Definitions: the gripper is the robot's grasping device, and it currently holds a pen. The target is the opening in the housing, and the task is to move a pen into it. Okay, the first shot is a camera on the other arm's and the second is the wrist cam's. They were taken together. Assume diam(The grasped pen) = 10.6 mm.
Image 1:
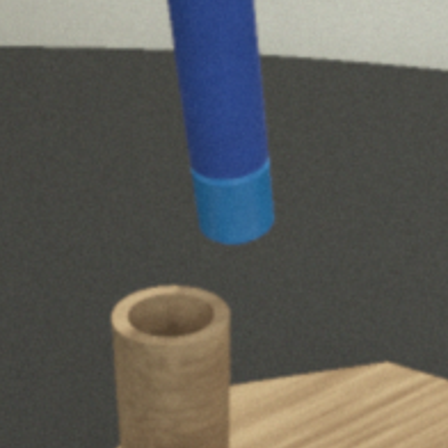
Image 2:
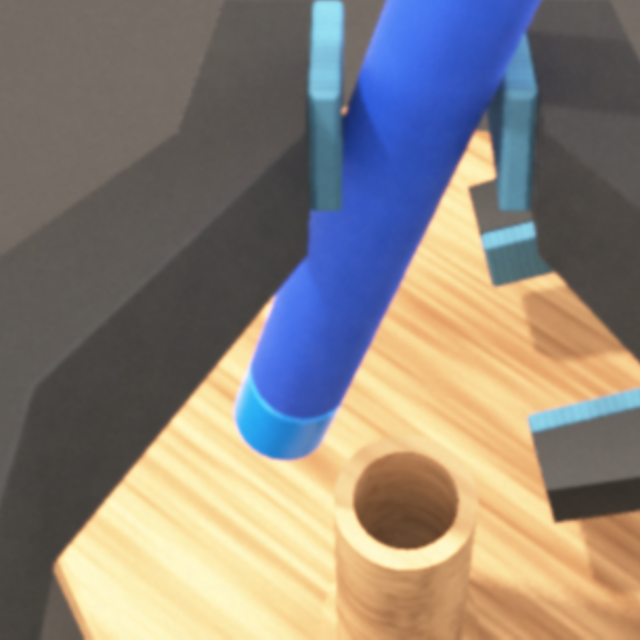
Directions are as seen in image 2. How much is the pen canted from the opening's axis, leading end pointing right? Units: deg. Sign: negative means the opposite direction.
-13
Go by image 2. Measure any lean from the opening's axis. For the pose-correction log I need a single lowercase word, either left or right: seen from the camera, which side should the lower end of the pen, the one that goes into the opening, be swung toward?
right
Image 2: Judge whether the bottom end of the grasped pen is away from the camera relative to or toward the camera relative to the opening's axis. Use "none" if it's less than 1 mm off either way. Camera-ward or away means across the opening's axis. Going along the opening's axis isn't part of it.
Away
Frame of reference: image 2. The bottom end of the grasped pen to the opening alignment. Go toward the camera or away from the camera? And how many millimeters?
Toward, 6.1 mm
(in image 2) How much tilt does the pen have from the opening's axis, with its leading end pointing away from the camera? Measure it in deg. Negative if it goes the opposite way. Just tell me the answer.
3
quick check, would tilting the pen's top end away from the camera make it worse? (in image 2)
no
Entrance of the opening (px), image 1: (170, 314)
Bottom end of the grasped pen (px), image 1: (237, 225)
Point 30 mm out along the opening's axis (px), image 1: (166, 104)
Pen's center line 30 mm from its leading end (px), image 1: (215, 39)
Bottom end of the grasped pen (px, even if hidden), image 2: (280, 419)
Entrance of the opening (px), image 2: (405, 500)
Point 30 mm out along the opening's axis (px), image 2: (412, 362)
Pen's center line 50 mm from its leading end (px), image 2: (385, 176)
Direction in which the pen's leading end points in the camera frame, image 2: [-0.21, 0.60, 0.77]
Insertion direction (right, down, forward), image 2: [0.01, 0.65, 0.76]
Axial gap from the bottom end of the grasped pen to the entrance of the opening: 7.6 mm
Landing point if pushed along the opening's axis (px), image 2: (282, 451)
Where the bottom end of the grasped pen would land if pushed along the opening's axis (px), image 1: (236, 272)
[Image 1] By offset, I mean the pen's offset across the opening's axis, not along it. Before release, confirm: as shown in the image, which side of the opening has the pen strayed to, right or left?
Right
